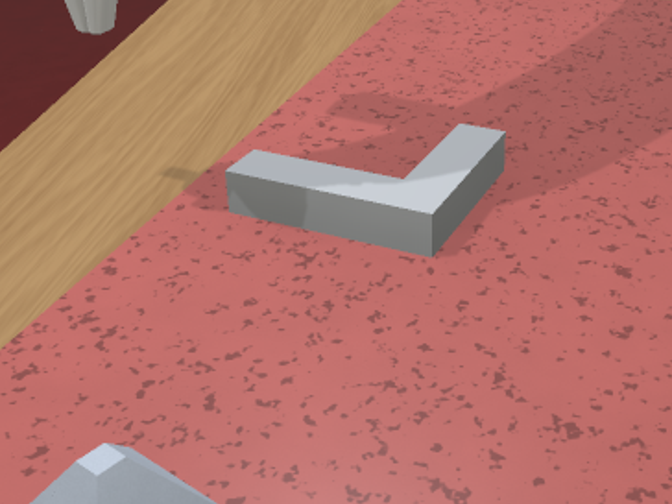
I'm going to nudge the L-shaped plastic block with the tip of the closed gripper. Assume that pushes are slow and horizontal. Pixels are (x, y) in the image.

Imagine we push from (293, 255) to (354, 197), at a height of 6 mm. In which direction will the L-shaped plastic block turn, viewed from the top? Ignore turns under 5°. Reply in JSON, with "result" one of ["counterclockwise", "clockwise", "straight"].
{"result": "clockwise"}
